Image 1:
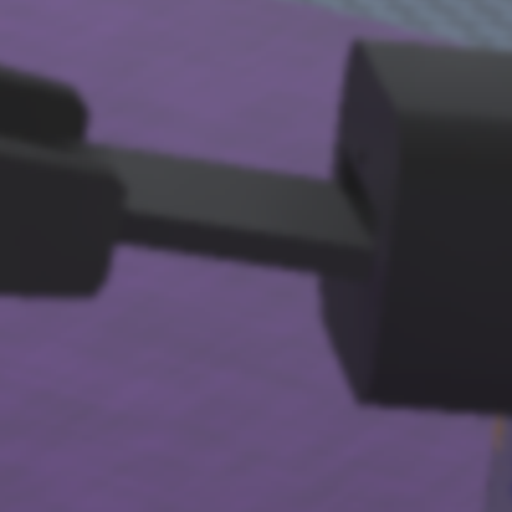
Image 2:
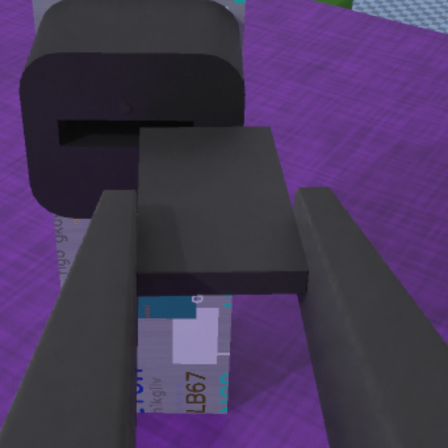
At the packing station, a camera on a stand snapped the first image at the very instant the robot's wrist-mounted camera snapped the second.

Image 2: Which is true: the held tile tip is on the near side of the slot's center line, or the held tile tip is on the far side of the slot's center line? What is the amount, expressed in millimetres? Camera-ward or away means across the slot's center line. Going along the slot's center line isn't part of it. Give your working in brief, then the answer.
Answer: Image 2: tip at [204, 137], slot at [126, 133]
Image 1: tip at [352, 230], slot at [357, 201]
Let g be the gap along the axis, d the offset away from image 2's camera, and s the offset to the right in image 2
s ≈ 15.1 mm
In image 2 it looks -1.4 mm out along the axis: 0.52 g + 0.85 d - 0.07 s = -1.4
In image 1 it looks 0.3 mm out along the axis: 0.98 g + 0.07 d - 0.17 s = 0.3
Solving: g = 3.1 mm, d = -2.3 mm
Answer: Near side, 2.3 mm
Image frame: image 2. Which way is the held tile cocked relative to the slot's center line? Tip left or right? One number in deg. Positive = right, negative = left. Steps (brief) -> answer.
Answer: Tip at [204, 137]
30 mm back along its center line: [214, 219]
If it were straight, that would be at [205, 233]
The difference has a component of 7.5 px right
At about 6.23 px/mm, that's 7.5 / 6.23 = 1.2 mm
Its rear end leans asin(1.2 / 30) = 2° that way, so its tip points left
Answer: -2
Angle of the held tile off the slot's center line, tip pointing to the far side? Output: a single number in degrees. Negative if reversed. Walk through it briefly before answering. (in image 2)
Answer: If it were straight, the held tile would be seen about 31° from end-on
It's seen about 26° from end-on
Its rear end leans 31 - 26 = 5° to the near side, so its tip points to the far side
Answer: 5
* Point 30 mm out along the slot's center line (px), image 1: [114, 182]
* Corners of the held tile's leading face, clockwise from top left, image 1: [336, 180], [377, 249], [369, 283], [328, 213]
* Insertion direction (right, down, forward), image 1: [1.00, 0.08, 0.05]
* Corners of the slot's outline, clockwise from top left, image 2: [57, 119], [193, 120], [193, 147], [59, 146]
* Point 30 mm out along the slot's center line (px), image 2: [113, 227]
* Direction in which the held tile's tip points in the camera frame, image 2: [-0.03, -0.49, 0.87]
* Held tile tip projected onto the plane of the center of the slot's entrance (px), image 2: [204, 128]
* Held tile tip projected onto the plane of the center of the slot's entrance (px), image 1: [378, 233]
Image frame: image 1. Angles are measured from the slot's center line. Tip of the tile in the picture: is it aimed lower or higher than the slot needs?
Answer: lower
